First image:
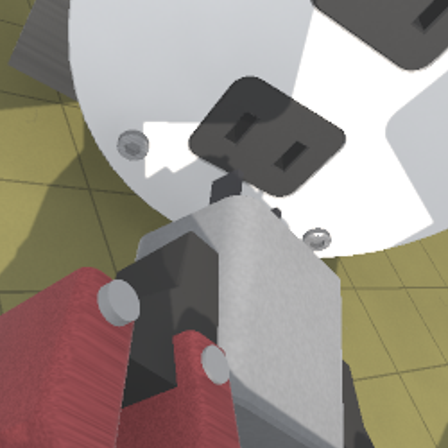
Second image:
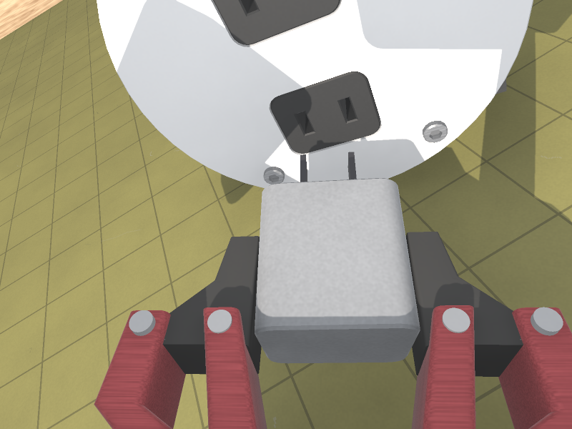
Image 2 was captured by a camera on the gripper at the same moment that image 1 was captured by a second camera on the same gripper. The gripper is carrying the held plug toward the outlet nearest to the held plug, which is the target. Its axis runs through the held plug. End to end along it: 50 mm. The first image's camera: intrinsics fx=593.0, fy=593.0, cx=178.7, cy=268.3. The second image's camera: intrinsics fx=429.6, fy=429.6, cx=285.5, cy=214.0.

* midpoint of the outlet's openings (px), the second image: [326, 117]
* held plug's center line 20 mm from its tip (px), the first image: [239, 279]
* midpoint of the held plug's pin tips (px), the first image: [247, 194]
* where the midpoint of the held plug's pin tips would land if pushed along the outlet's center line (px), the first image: [245, 155]
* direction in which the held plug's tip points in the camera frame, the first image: [0.14, -0.82, 0.56]
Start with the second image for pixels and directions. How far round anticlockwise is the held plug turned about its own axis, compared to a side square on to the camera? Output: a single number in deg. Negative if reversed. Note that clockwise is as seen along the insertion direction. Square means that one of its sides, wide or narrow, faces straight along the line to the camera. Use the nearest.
-0.4
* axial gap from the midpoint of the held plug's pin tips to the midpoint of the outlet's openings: 12.1 mm
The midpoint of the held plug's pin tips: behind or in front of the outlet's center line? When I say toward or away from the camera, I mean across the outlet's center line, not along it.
behind
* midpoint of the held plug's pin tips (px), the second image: [327, 159]
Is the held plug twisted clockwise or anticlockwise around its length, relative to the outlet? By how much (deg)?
17.1 deg clockwise
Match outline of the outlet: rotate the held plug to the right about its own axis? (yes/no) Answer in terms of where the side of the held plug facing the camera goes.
no
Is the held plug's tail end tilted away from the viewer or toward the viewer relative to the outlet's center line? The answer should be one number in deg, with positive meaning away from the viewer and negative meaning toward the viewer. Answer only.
8.0
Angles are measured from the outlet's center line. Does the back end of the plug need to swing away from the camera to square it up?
No
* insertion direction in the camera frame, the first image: [0.05, -0.76, 0.65]
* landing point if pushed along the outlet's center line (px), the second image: [326, 131]
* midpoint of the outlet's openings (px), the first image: [265, 143]
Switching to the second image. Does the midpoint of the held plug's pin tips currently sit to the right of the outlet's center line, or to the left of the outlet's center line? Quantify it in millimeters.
0.0 mm
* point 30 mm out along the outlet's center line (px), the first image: [274, 251]
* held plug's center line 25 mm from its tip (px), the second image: [331, 240]
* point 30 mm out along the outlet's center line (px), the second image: [328, 195]
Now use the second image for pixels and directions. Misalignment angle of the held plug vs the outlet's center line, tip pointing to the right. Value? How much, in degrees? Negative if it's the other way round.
-1.0
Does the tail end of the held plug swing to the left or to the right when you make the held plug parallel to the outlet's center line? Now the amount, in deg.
1.0 deg left
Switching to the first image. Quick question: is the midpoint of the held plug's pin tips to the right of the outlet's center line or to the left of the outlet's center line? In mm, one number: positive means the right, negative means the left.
-4.3
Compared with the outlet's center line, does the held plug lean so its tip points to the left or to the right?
right
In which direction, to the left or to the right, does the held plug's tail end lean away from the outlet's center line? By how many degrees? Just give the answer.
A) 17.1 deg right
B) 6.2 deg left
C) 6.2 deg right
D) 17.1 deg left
B
